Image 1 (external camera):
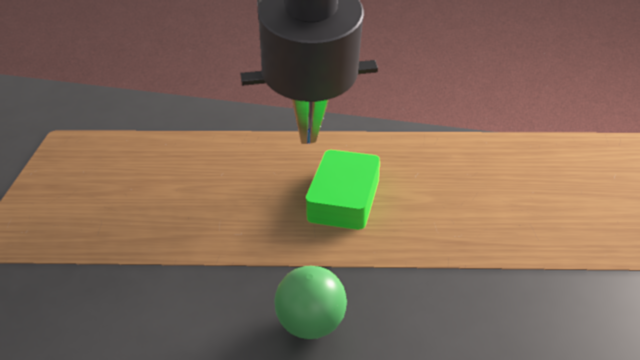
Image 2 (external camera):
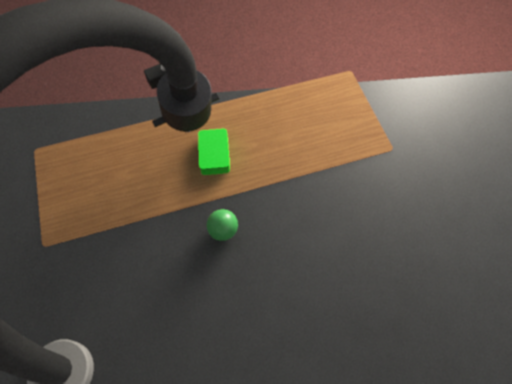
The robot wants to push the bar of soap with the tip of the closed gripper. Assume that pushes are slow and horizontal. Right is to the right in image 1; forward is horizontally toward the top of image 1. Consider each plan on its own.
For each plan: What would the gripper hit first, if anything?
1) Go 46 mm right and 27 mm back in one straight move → Nothing
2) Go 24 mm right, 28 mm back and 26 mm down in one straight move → The bar of soap
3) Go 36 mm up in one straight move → Nothing
